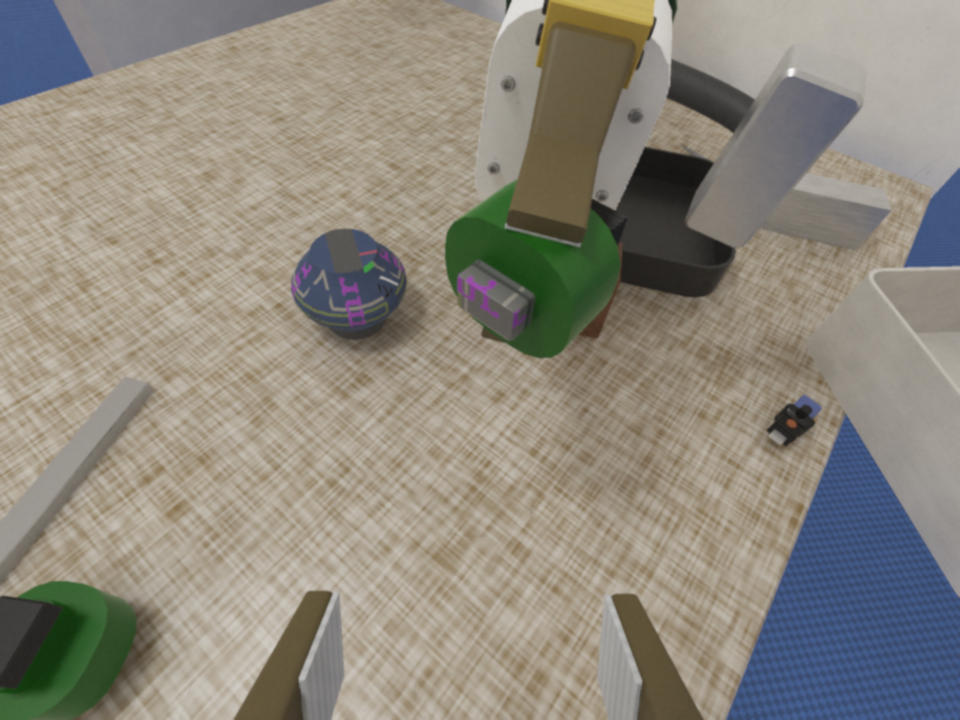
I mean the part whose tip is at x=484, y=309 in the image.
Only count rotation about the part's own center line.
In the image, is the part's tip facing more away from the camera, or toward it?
Toward
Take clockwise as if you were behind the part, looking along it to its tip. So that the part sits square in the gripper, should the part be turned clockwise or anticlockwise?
Anticlockwise
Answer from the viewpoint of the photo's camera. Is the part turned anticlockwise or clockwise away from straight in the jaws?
Anticlockwise
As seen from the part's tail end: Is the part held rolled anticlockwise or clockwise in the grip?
Clockwise
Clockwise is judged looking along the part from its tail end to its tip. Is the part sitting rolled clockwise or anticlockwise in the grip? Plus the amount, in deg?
7 degrees clockwise
